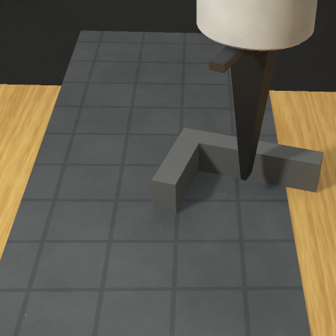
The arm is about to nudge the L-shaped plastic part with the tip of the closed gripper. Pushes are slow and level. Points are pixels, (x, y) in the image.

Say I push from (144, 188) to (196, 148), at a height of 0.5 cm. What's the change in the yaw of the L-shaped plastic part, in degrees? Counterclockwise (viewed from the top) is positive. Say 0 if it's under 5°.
-9
